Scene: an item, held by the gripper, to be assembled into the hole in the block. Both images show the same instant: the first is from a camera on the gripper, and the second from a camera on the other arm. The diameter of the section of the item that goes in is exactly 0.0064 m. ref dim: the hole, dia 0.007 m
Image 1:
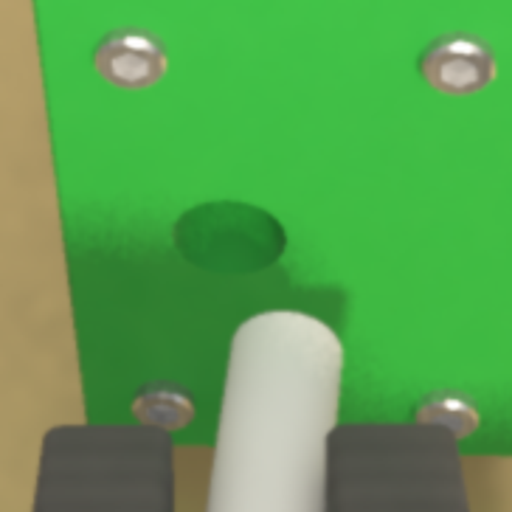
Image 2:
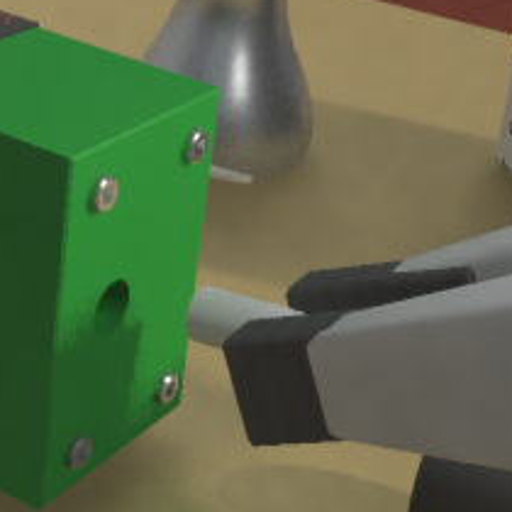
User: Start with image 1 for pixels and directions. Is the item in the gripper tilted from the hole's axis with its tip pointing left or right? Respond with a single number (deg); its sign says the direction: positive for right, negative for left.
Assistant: +4
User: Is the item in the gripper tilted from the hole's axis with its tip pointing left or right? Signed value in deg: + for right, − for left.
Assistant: +4
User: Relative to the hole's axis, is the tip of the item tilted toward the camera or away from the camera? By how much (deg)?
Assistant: 8° away
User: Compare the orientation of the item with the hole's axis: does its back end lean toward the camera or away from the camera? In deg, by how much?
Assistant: 8° toward
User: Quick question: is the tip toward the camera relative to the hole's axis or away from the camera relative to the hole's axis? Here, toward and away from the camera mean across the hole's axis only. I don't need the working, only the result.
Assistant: toward
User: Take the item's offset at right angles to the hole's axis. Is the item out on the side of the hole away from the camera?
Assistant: No
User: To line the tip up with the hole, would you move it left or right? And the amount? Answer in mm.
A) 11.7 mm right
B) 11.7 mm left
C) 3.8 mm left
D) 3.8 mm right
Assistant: C
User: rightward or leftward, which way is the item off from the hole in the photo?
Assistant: rightward
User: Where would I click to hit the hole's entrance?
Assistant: (229,238)
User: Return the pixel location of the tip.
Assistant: (287,352)
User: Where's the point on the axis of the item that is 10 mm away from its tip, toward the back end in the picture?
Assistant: (269,485)
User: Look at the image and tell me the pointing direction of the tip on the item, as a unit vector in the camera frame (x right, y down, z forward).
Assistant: [0.14, -0.54, 0.83]
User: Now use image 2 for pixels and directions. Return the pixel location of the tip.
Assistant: (202,314)
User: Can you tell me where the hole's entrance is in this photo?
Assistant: (111,308)
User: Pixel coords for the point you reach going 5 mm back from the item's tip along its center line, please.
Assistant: (239,324)
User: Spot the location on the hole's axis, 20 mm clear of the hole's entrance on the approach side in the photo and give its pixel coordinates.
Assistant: (263,371)
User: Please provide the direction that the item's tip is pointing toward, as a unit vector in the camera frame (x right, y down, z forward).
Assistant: [-0.84, -0.19, 0.52]
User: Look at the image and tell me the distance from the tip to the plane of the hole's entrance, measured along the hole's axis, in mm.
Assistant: 9.5
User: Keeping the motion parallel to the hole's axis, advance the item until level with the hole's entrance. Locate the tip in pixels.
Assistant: (132,285)
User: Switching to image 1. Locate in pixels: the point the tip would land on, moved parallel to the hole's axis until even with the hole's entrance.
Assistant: (293,224)
